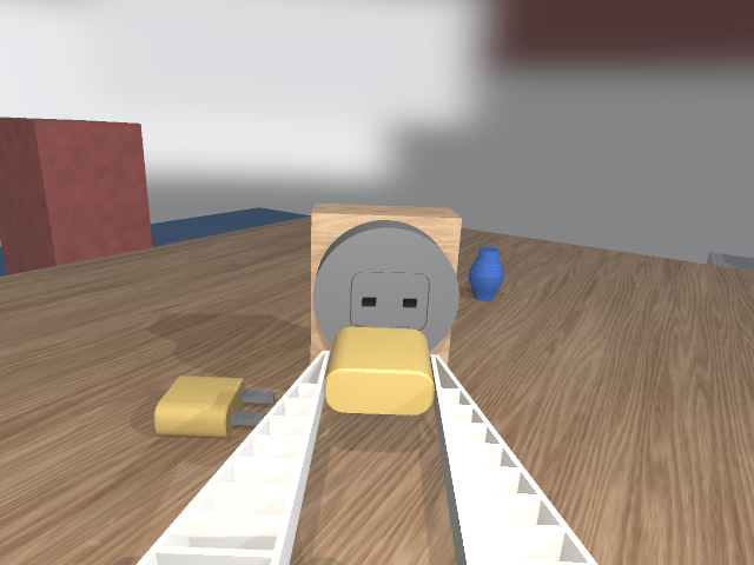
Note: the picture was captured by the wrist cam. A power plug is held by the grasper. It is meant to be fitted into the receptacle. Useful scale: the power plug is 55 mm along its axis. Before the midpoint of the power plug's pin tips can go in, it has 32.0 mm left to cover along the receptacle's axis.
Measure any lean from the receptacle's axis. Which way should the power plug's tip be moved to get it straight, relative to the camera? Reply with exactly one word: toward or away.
away

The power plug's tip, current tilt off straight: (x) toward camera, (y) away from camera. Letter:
x

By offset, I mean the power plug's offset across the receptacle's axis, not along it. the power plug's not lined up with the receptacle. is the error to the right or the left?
to the left

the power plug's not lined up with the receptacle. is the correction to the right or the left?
to the right

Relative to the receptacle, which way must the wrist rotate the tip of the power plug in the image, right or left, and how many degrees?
Left, 5 degrees

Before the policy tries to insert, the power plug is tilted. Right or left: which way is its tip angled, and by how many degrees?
Right, 5 degrees
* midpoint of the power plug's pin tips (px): (381, 328)
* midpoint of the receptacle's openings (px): (389, 302)
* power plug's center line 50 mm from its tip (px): (379, 385)
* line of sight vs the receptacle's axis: 20 degrees
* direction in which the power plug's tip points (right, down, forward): [0.02, -0.35, 0.94]
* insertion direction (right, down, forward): [-0.06, -0.30, 0.95]
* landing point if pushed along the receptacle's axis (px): (377, 305)
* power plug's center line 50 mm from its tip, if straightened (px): (389, 380)
